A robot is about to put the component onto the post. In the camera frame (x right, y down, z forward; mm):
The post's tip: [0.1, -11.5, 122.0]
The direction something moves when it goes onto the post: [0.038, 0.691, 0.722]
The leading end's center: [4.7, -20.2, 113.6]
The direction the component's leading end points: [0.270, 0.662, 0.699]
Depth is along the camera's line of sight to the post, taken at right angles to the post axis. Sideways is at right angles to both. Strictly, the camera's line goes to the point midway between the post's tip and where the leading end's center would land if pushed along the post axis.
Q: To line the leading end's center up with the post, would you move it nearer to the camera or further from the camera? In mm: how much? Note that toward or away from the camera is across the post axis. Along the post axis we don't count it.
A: 0.5 mm nearer
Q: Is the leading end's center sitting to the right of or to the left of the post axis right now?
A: right
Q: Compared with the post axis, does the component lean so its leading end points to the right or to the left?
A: right
